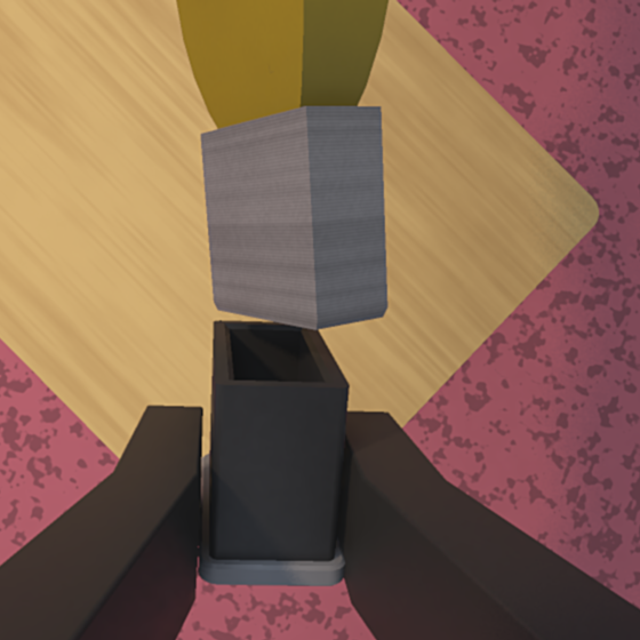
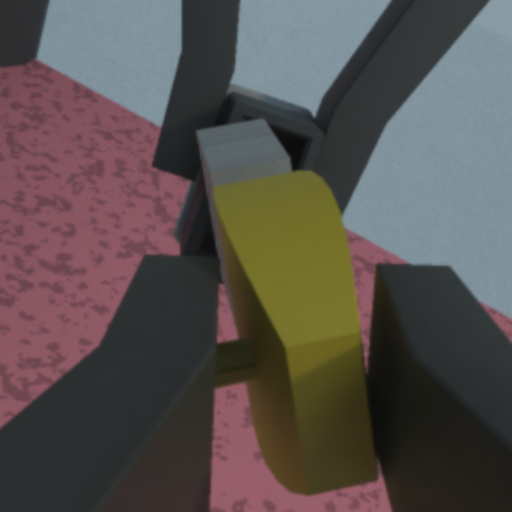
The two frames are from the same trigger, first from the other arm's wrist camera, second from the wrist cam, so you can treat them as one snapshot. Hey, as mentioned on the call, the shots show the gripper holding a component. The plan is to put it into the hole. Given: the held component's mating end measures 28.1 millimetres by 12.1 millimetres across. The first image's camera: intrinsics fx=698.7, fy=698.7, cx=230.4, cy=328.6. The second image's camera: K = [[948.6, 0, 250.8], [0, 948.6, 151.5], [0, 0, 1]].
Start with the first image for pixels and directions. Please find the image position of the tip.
[293, 313]
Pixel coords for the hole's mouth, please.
[272, 349]
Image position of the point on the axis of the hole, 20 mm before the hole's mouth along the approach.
[279, 219]
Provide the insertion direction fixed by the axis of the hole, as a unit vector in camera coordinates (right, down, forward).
[-0.04, 0.96, 0.26]
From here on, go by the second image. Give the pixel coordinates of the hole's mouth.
[251, 201]
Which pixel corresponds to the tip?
[241, 196]
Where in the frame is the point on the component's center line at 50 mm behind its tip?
[288, 309]
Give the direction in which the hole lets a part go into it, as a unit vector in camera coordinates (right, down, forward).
[-0.06, -0.14, 0.99]
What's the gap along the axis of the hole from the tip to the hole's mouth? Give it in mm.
6.1 mm
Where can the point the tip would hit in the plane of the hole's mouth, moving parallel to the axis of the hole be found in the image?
[239, 190]
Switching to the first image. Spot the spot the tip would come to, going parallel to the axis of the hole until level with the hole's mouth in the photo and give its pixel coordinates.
[291, 351]
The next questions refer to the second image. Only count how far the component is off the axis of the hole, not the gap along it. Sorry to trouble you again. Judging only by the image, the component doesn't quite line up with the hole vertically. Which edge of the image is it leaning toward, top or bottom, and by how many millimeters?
Top, 2.1 mm
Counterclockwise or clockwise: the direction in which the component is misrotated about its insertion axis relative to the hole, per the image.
counterclockwise
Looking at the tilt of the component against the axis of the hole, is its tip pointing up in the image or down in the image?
up
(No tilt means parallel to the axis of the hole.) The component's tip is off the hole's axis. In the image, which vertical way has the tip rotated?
Up
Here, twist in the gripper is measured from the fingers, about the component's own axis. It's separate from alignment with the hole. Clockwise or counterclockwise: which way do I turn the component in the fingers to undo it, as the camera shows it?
clockwise
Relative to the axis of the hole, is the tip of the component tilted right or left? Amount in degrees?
left, 4°
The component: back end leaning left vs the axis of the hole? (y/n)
no
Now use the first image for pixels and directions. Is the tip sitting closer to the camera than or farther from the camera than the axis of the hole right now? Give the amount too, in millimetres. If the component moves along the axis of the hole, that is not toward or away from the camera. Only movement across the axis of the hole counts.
closer, 0.9 mm
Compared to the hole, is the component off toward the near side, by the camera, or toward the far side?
Toward the near side, 0.9 mm.
